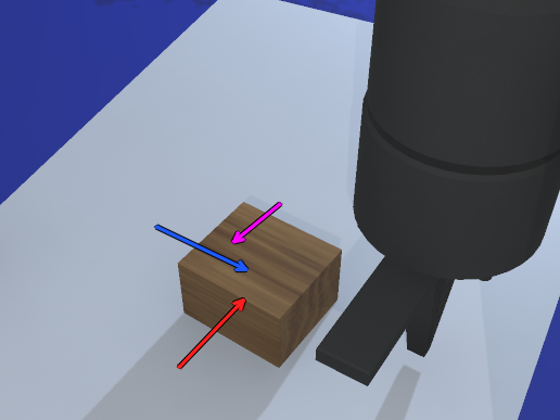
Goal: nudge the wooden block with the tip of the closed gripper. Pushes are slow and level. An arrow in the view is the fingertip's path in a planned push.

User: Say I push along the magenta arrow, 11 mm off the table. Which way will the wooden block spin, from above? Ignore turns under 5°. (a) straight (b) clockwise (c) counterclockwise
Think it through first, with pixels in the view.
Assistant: The push goes from (279, 204) to (234, 241).
In the view, it goes mostly left.
The center of mass is at (260, 282).
The push's line passes above the center of mass.
Pushing left, above the center of mass, turns it counterclockwise.
Answer: c
